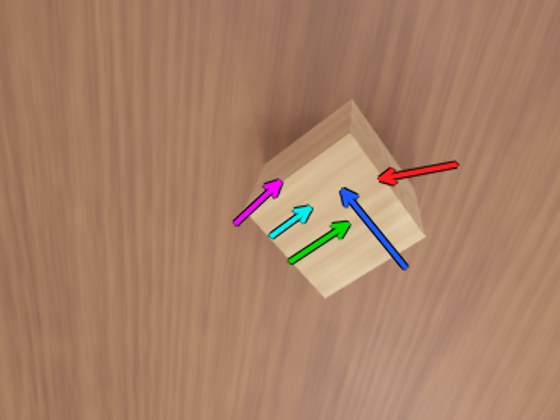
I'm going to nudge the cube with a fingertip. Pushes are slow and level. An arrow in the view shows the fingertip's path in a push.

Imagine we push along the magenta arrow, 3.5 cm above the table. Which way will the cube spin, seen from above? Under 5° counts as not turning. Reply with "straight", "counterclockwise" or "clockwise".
clockwise
